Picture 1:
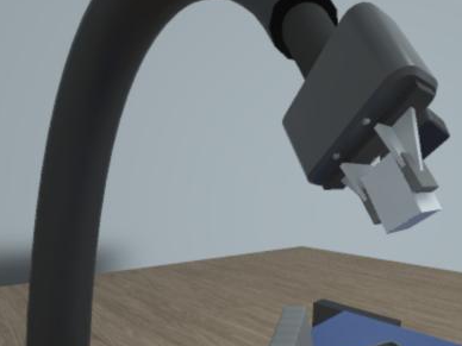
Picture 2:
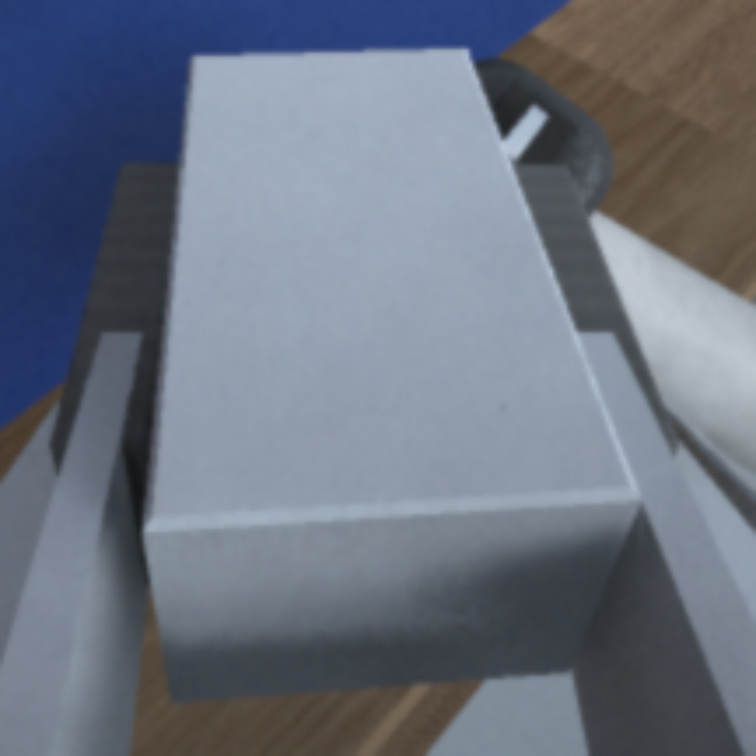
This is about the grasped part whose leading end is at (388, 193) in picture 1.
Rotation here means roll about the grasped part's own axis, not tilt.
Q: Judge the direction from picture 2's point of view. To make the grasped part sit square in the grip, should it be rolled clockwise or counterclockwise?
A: Clockwise
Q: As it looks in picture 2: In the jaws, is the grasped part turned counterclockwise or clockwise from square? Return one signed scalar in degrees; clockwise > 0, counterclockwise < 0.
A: -3
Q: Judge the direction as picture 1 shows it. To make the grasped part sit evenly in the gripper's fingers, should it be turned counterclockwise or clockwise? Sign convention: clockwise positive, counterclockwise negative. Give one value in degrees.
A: -3
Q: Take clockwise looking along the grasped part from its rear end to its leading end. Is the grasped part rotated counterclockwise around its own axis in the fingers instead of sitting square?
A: Yes
